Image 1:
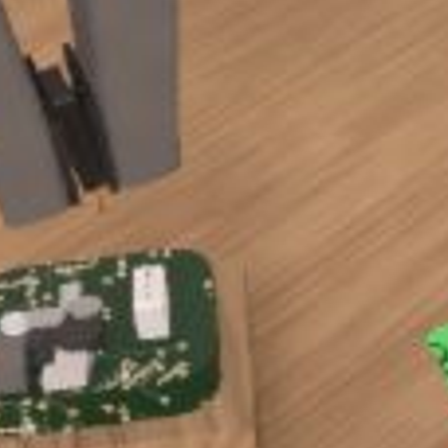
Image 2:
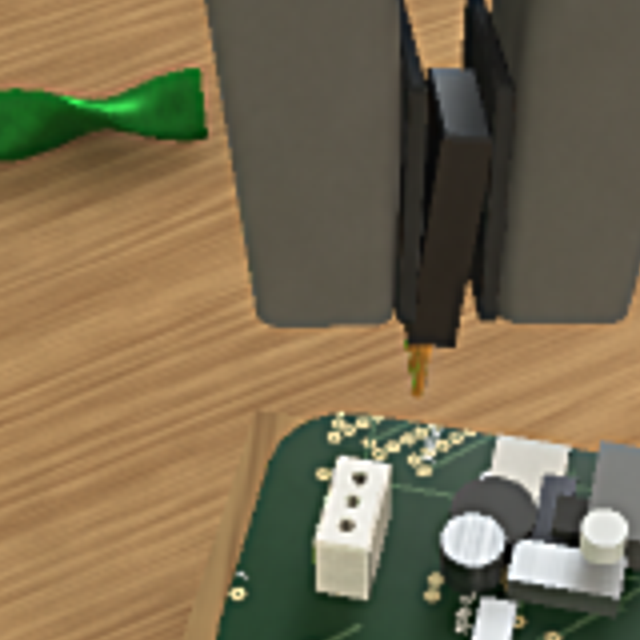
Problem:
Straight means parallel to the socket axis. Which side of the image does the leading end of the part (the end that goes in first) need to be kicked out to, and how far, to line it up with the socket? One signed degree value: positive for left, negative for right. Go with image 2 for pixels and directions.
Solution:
-7°
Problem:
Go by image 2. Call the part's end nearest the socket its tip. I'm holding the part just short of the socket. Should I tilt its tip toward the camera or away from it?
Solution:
Away from the camera.
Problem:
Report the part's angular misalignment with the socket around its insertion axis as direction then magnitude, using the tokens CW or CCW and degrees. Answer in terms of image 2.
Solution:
CCW 17
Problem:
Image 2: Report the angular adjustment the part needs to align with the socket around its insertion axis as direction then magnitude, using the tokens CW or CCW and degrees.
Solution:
CW 17
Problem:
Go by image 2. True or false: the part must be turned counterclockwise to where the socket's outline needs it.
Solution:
False
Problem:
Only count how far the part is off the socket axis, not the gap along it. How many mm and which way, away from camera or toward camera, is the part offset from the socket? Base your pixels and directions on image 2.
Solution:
1.1 mm toward the camera.
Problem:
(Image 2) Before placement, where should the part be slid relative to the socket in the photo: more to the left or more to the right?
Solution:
It should be slid more to the left.
